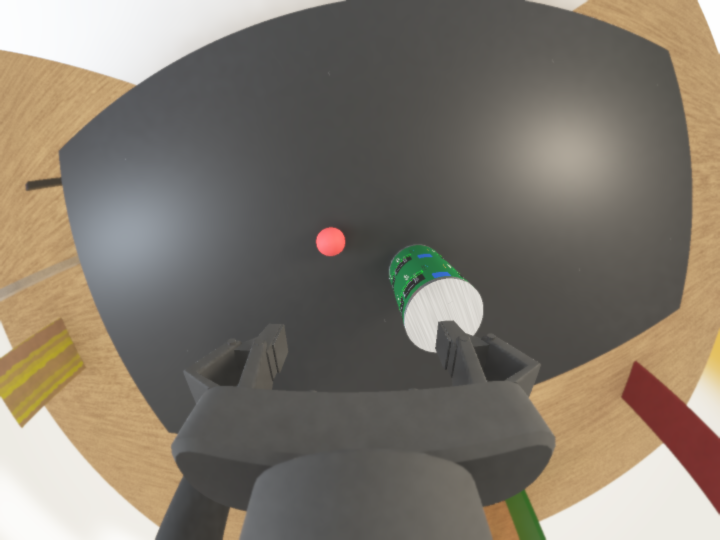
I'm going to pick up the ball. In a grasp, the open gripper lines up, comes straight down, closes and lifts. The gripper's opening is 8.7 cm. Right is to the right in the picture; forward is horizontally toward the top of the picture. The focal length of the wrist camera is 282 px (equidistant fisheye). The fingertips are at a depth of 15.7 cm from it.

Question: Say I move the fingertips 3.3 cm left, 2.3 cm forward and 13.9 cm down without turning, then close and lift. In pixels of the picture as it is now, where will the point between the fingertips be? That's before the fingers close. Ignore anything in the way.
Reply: [327, 245]

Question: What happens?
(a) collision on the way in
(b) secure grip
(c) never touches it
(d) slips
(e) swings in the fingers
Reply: c
